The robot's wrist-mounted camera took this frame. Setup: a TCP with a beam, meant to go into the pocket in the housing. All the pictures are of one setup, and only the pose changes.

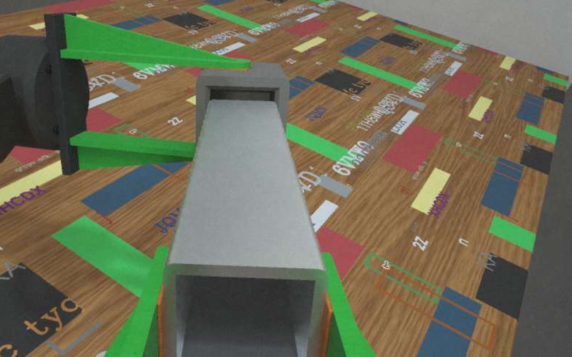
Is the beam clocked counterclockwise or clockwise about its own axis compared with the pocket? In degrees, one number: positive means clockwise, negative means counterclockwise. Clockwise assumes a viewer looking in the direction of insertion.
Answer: 0
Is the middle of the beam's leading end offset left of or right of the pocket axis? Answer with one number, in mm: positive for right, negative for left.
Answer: 0.0
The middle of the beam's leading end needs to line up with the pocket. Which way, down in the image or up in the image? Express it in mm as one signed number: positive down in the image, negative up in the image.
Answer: 0.0
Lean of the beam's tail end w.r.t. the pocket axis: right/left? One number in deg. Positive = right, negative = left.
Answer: 0
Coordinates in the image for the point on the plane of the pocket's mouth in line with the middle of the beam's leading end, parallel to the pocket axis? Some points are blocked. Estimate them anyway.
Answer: x=241, y=123
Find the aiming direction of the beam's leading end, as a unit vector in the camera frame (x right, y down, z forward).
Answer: [0.04, -0.41, 0.91]

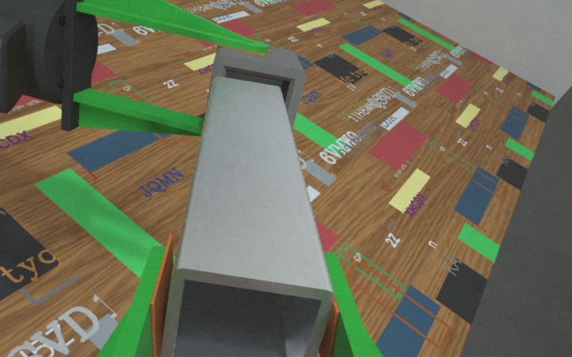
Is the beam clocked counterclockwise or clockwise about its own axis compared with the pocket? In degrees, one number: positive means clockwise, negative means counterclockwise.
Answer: -1
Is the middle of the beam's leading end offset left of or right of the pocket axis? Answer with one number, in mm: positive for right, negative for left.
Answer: -4.7
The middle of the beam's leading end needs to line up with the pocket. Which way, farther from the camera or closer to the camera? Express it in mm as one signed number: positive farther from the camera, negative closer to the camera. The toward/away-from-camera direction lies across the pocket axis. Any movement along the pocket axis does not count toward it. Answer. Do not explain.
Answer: +3.8
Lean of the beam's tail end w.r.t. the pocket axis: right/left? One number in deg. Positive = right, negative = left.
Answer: +1
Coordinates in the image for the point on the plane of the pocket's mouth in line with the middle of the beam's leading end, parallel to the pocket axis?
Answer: x=242, y=100
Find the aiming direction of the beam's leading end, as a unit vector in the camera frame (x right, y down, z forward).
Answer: [0.04, -0.47, 0.88]

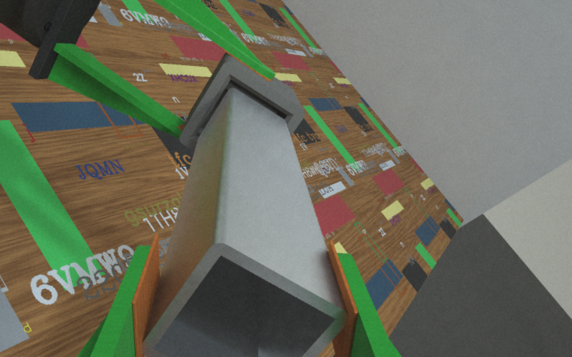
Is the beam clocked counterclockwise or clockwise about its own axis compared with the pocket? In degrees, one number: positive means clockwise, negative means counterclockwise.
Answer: 0
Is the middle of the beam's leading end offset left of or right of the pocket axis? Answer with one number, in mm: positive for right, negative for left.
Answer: +0.1
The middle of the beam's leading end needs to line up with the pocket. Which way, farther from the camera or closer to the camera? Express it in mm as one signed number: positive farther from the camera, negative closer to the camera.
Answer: -0.2
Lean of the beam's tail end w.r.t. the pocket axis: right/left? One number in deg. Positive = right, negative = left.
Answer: 0
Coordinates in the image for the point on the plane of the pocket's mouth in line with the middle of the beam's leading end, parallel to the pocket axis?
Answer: x=241, y=127
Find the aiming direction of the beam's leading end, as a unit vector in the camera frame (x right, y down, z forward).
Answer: [0.04, -0.41, 0.91]
